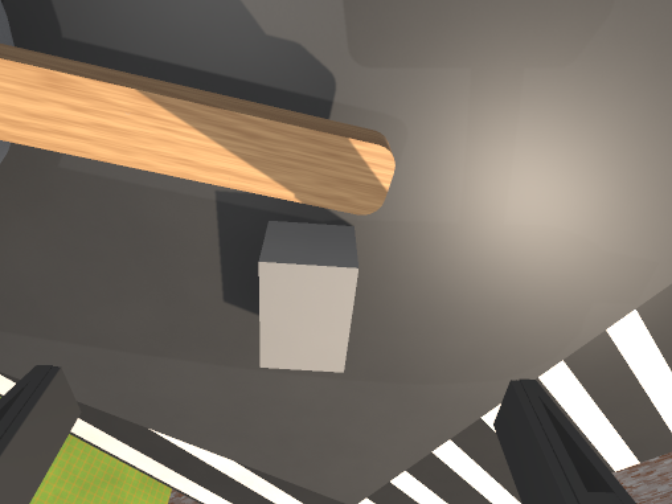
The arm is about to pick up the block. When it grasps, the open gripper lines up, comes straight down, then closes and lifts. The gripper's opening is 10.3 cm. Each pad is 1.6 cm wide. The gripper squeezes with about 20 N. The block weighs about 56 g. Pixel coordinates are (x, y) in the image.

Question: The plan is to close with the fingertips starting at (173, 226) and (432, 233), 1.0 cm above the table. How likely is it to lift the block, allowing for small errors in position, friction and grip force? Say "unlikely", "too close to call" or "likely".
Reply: likely
